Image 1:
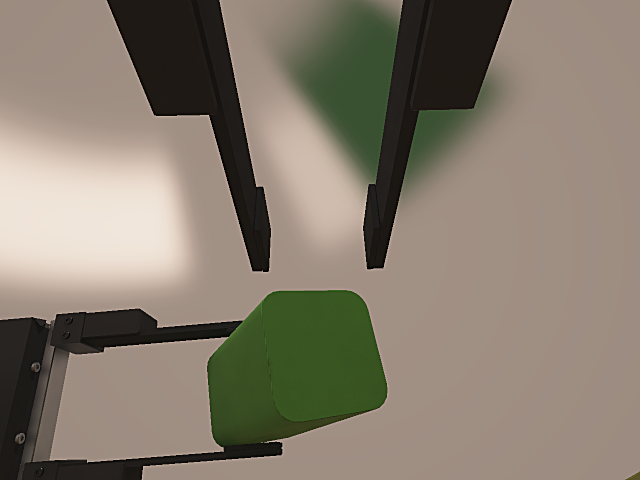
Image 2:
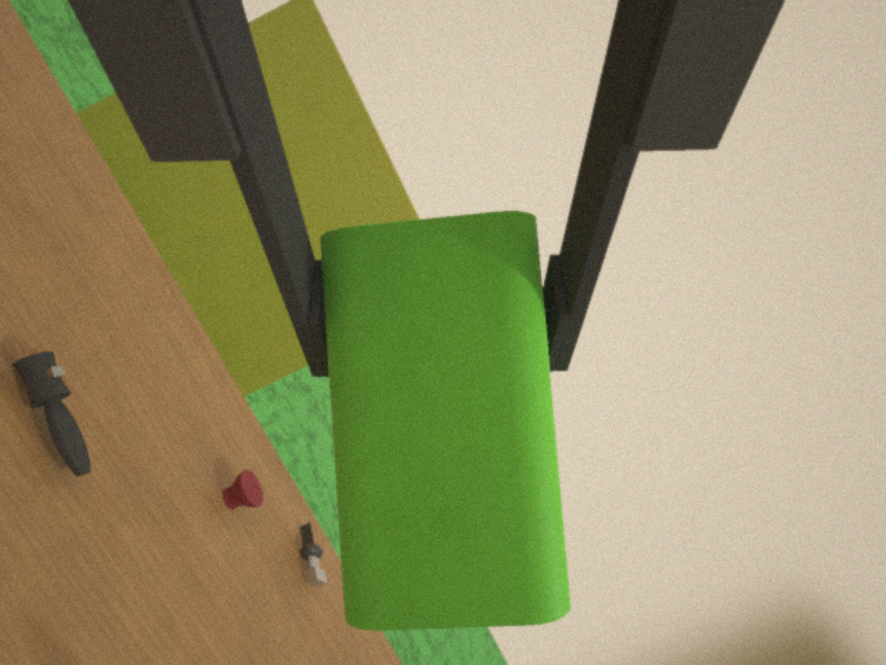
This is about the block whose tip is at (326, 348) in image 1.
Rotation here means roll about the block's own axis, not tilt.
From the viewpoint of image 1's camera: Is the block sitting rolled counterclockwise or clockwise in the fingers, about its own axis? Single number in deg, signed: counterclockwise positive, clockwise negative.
6
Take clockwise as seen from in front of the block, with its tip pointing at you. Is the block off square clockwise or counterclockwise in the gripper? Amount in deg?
6 deg counterclockwise
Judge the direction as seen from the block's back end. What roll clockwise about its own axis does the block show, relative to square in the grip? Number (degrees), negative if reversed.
6
